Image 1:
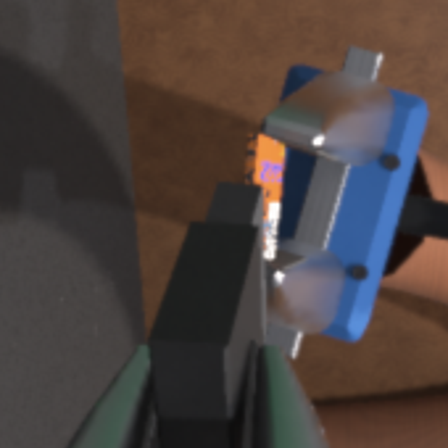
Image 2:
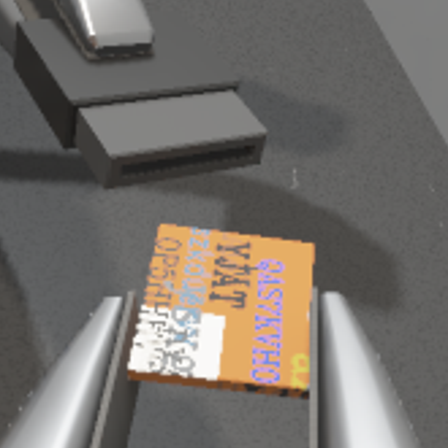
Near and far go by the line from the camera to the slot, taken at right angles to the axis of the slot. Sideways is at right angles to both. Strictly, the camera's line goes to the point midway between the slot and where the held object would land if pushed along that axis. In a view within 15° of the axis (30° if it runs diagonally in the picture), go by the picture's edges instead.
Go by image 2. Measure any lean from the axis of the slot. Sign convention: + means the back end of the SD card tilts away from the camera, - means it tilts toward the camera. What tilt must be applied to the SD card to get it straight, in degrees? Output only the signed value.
+22
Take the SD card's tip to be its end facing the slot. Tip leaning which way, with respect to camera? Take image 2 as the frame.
Away from the camera.
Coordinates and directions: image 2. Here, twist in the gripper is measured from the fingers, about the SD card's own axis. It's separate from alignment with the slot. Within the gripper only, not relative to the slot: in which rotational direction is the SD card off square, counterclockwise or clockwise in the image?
Clockwise
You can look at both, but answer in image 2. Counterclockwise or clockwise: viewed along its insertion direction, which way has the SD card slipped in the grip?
It has slipped clockwise in the grip.
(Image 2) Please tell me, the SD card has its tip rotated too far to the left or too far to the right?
Too far to the right.
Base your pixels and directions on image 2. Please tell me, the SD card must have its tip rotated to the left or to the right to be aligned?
To the left.
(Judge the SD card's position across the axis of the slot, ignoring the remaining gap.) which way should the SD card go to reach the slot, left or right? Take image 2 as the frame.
right
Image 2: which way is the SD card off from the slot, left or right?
left
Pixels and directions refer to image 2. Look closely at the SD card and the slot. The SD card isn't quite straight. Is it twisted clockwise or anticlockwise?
anticlockwise
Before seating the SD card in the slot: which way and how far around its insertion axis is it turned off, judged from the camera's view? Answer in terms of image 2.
counterclockwise 2°
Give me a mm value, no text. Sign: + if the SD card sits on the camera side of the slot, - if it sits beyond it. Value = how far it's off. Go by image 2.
-2
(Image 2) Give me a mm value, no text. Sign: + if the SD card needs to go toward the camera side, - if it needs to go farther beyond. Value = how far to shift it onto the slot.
2
